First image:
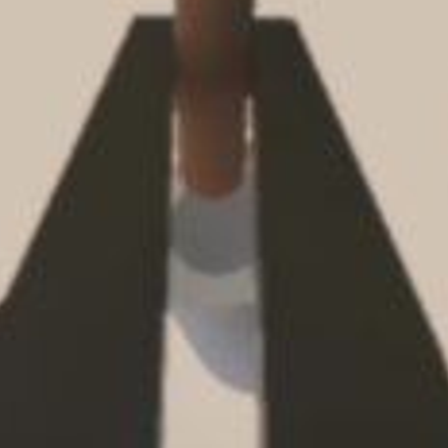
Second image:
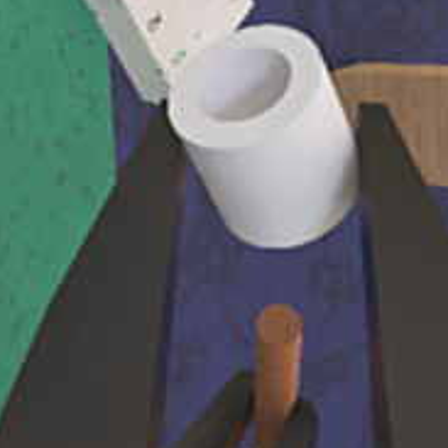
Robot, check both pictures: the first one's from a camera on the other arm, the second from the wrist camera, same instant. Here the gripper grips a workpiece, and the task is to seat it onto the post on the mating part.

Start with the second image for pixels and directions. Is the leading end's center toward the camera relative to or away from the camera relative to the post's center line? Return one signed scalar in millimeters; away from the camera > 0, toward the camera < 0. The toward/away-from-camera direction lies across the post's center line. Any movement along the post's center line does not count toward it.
5

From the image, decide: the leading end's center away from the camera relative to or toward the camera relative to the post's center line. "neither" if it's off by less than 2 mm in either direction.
away
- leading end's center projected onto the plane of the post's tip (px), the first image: (227, 120)
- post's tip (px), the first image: (211, 166)

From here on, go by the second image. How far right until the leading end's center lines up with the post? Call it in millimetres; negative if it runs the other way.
0
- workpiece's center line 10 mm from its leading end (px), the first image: (248, 266)
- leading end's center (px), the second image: (290, 183)
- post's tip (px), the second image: (279, 324)
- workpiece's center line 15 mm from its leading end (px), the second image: (256, 110)

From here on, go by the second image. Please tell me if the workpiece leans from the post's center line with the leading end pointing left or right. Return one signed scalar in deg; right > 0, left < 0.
19

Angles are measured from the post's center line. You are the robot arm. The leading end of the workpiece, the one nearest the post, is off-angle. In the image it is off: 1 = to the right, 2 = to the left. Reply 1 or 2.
1
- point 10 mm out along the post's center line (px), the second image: (281, 283)
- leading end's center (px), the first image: (223, 221)
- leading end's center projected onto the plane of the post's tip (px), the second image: (284, 295)
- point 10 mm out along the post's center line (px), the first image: (210, 207)

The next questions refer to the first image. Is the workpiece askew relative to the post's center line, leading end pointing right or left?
left

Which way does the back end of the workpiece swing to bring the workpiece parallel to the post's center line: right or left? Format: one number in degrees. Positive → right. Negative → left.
-18

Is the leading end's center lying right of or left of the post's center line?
right
